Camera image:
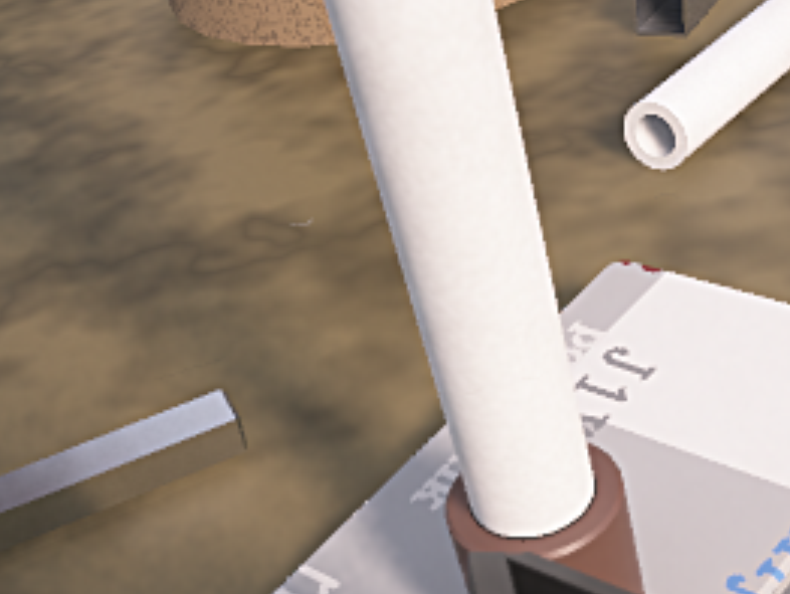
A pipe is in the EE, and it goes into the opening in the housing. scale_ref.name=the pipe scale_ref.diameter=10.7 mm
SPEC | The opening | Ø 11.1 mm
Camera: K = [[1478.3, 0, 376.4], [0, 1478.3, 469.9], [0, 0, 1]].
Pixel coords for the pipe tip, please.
(531, 491)

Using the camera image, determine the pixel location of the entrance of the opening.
(532, 493)

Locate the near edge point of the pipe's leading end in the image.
(542, 534)

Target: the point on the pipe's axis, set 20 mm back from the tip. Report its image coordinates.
(485, 307)

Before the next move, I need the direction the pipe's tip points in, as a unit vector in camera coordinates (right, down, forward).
[0.25, 0.72, 0.65]

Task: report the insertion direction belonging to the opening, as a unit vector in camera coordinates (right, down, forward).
[0.25, 0.72, 0.65]

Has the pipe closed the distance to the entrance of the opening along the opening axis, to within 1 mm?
Yes

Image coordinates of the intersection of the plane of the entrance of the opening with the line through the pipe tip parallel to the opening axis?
(532, 493)

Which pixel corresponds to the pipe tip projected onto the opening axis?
(531, 491)

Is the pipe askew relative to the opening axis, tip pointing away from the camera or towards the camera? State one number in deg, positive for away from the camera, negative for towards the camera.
0

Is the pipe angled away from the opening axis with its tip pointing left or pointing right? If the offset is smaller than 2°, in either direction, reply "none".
none

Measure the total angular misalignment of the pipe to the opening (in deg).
0
